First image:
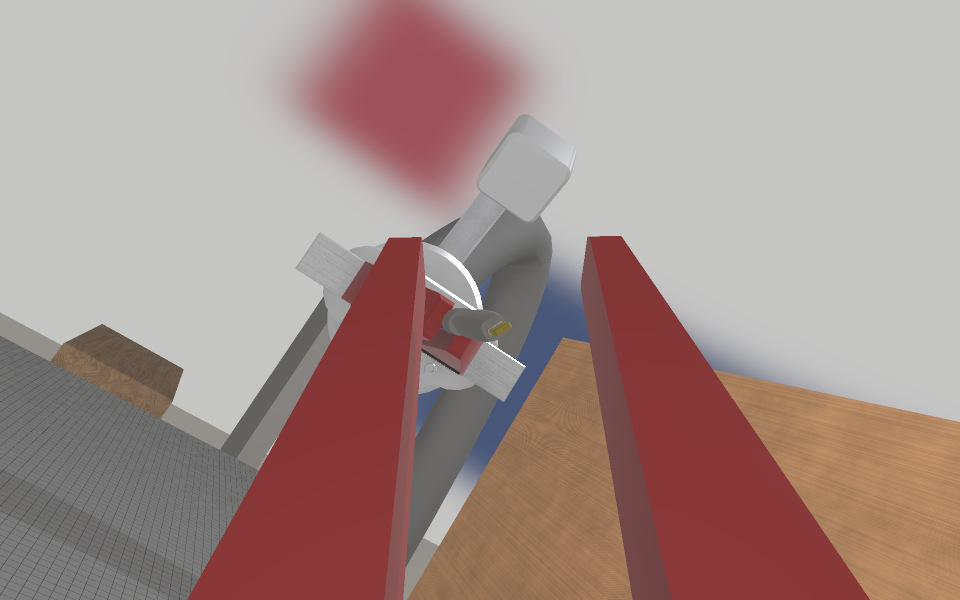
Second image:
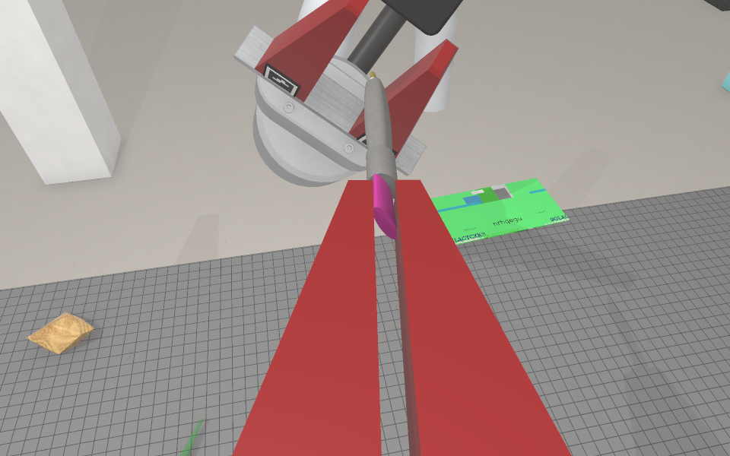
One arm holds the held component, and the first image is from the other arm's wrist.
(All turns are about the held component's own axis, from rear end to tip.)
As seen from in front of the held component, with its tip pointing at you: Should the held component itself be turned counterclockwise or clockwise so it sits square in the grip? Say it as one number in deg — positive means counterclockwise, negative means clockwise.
+27
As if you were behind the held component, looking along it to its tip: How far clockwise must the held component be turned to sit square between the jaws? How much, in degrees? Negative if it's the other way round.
+27
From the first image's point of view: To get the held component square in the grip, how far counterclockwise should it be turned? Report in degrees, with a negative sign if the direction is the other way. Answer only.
+27
